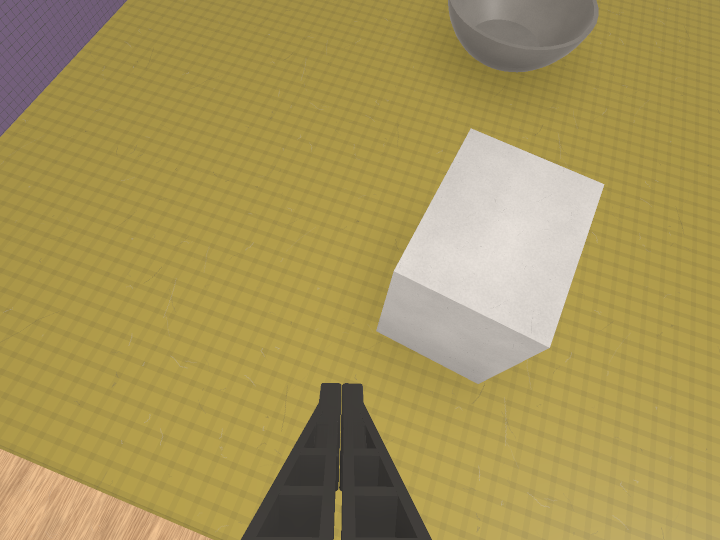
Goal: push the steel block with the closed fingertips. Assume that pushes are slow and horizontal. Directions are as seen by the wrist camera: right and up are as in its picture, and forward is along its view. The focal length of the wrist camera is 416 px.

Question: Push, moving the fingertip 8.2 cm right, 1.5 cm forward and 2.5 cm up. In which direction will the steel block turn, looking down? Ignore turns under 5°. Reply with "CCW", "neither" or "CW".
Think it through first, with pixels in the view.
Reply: The push goes from (341, 398) to (527, 330).
In the view, it goes mostly right.
The center of mass is at (474, 267). Projected to the push's height, it's at (480, 260).
The push's line passes below the center of mass.
Pushing right, below the center of mass, turns it counterclockwise.
Answer: CCW
